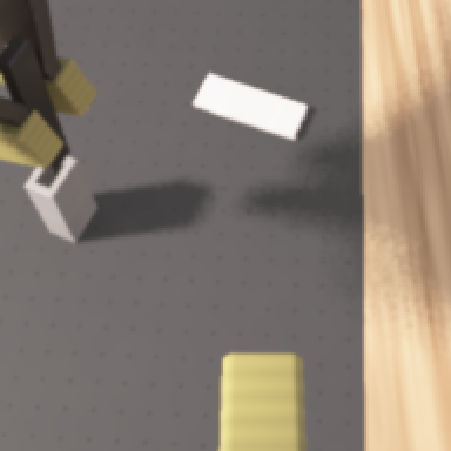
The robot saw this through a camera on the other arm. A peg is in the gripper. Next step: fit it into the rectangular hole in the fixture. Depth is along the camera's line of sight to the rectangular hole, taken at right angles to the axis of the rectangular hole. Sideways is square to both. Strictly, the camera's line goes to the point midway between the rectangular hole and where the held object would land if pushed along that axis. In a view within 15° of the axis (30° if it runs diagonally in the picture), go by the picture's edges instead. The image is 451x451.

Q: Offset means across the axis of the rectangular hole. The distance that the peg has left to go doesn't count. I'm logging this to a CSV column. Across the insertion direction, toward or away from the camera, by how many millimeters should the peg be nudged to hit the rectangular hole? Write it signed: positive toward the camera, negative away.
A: -4.5

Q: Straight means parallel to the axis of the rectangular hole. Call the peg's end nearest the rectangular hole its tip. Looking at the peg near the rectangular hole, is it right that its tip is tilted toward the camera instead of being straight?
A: No

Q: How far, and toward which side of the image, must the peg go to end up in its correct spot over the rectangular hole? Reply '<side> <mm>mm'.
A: left 3.4mm
